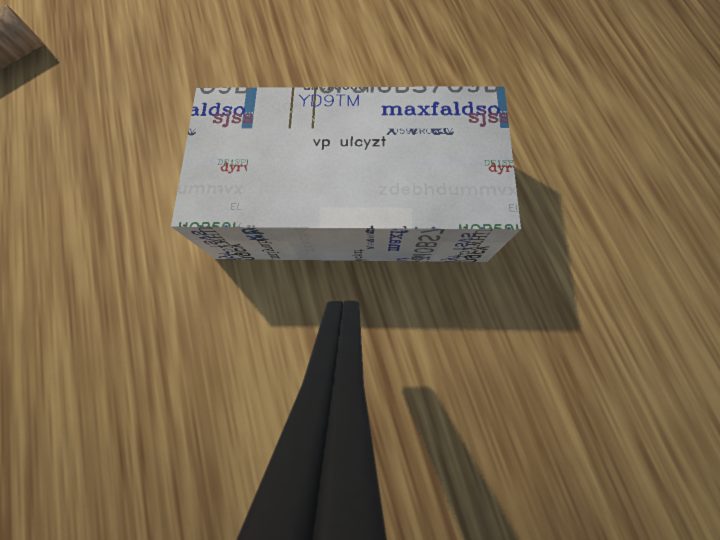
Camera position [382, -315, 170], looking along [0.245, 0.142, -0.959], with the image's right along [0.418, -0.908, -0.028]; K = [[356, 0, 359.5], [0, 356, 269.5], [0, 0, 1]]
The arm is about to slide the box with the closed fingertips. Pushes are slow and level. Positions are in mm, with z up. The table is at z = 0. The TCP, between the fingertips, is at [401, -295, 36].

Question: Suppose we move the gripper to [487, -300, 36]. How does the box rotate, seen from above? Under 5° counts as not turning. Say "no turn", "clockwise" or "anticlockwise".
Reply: anticlockwise
